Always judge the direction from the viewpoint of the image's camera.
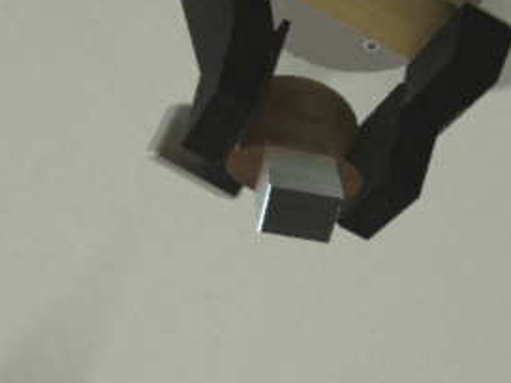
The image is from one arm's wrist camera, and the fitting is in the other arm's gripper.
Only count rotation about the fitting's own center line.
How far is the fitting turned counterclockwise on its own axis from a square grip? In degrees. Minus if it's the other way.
18
